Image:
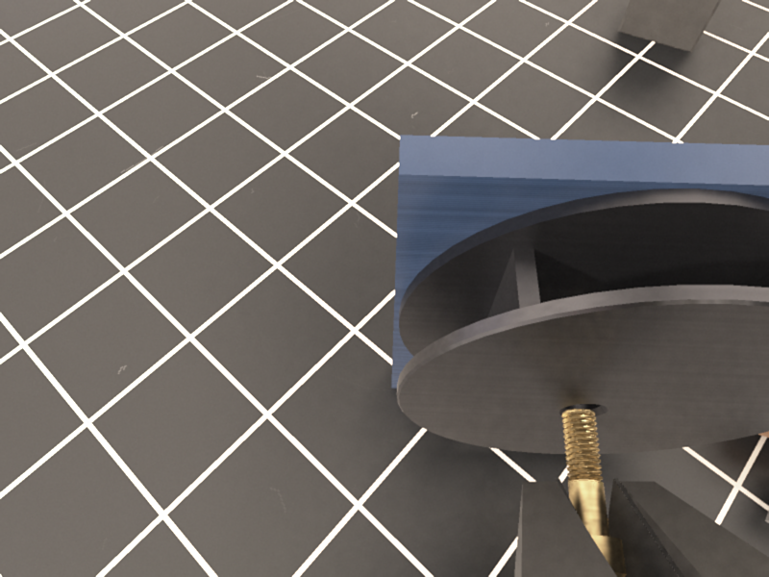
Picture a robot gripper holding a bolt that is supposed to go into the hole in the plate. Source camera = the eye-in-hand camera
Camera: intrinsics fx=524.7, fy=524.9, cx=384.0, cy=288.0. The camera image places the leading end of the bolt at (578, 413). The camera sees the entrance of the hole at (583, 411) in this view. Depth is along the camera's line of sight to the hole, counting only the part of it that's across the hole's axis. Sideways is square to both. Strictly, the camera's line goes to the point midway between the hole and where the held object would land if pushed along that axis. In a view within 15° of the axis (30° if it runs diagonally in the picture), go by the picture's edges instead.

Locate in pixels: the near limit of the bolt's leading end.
(577, 408)

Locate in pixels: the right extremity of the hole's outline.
(601, 409)

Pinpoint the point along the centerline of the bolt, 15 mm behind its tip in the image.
(587, 498)

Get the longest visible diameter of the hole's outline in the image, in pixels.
37

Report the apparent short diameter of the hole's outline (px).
10

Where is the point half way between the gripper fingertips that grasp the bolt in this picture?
(580, 520)

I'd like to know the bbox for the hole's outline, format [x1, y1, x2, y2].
[564, 405, 601, 416]

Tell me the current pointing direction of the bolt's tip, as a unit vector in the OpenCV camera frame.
[0.08, -0.86, 0.50]

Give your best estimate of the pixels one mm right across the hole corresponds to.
5.7

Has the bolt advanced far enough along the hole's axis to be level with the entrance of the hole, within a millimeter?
yes

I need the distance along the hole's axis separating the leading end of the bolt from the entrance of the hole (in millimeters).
0.3

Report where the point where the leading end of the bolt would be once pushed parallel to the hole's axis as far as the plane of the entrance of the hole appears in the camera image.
(578, 411)

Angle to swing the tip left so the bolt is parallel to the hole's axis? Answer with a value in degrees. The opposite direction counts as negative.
+2.4

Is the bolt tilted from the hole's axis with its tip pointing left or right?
right
